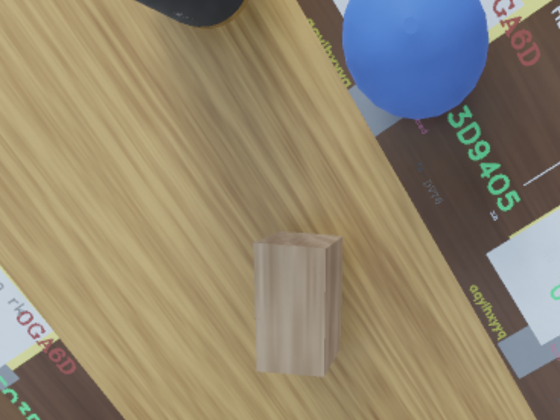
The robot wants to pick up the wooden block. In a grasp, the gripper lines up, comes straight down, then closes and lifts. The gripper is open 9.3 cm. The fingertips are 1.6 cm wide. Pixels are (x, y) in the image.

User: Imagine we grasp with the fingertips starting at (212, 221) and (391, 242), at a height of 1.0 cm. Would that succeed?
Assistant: Yes.
